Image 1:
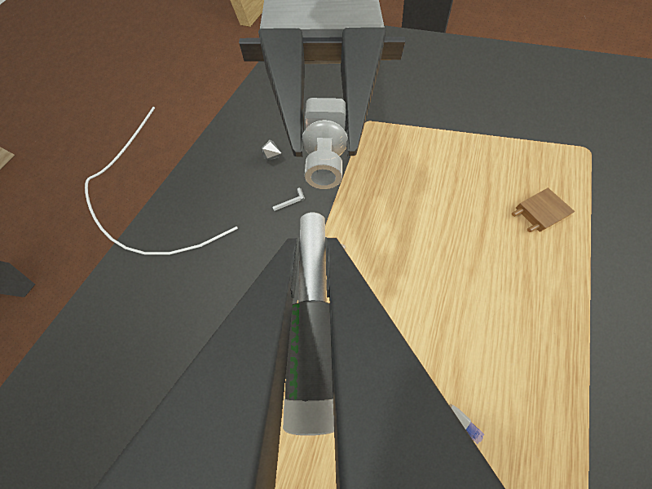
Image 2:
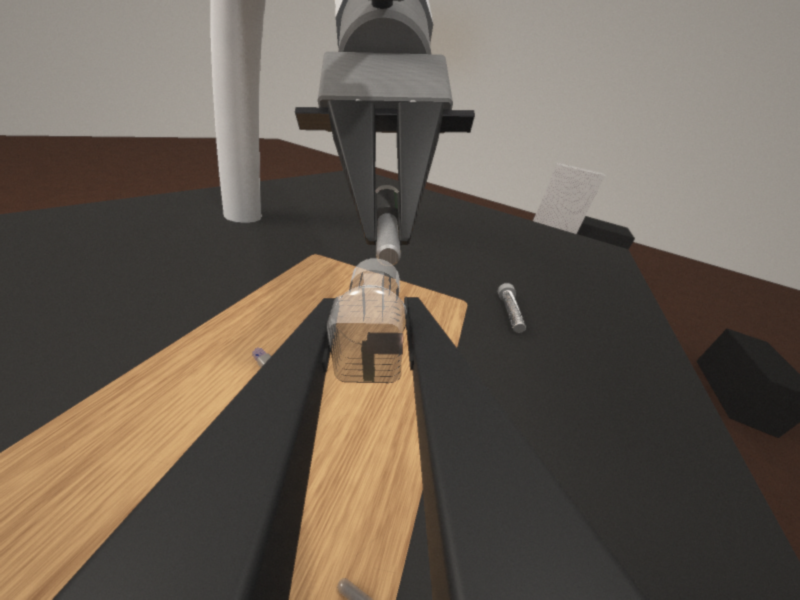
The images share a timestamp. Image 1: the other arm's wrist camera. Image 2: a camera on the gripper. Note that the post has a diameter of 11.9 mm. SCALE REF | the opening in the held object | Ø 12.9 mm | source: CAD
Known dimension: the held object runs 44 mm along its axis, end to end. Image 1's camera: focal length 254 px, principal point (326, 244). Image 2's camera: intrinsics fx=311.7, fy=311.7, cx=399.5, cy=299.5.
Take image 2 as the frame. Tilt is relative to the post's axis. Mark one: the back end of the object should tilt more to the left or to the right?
right

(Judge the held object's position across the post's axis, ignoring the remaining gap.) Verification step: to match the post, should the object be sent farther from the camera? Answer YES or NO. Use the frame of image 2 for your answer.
YES

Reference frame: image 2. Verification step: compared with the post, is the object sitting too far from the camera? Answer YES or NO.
NO

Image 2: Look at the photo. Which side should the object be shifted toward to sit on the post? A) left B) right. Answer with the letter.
B

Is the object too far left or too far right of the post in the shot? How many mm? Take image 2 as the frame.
Left, 5.7 mm

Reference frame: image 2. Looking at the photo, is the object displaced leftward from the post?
Yes
